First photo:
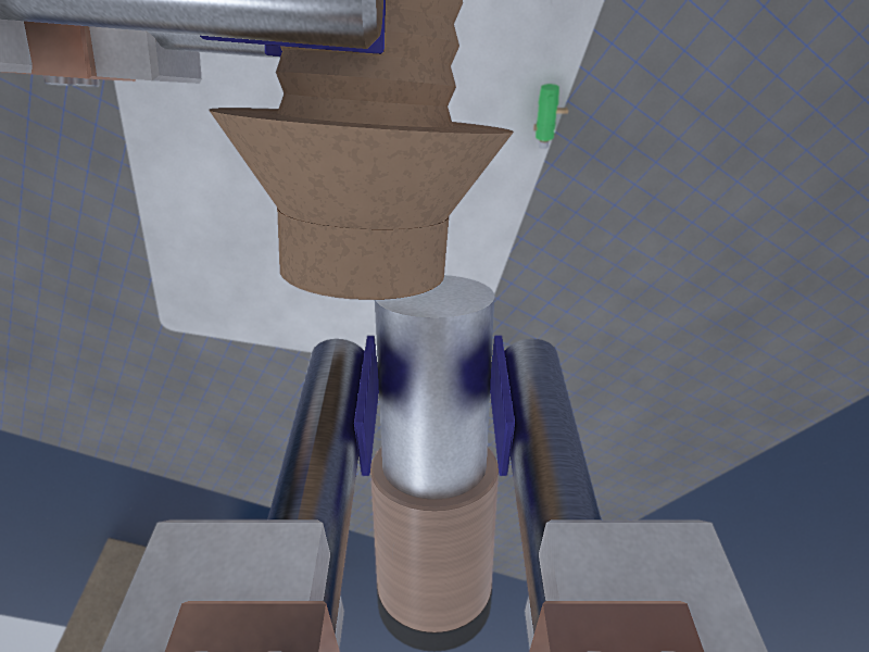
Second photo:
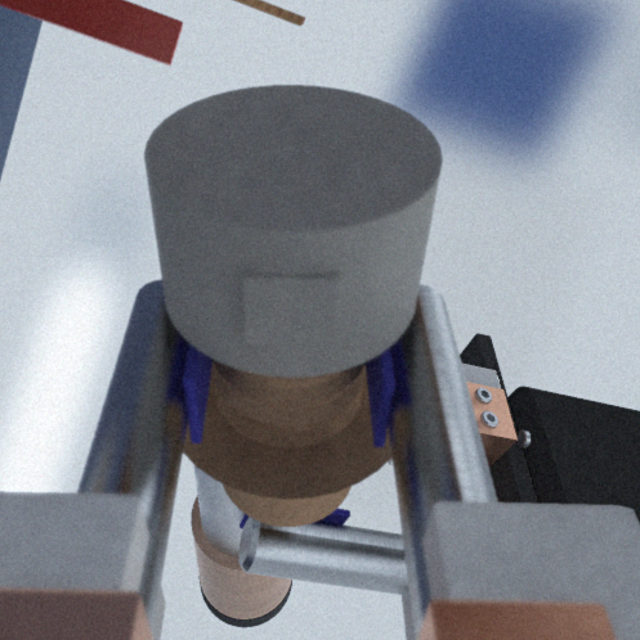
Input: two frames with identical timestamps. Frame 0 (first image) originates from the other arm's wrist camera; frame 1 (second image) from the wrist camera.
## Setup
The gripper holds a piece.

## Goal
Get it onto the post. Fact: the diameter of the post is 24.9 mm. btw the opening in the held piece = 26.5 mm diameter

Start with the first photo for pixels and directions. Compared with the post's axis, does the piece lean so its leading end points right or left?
left

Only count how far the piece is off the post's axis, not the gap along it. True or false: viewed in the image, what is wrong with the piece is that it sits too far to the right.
False

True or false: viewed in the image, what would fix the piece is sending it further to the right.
True

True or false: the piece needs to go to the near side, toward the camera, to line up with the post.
False

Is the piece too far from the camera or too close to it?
Too close to the camera, by 10.1 mm.

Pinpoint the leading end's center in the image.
(363,272)

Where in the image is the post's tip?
(434,294)

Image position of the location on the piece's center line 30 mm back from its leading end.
(367,93)

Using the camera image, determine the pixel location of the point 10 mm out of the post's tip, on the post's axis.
(434,247)

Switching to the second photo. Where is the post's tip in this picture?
(241,430)

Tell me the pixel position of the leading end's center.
(287,463)

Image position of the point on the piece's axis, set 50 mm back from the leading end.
(290,292)

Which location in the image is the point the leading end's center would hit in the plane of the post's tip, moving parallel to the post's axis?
(286,482)

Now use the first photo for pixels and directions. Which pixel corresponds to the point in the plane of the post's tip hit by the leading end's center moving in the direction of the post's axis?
(365,314)
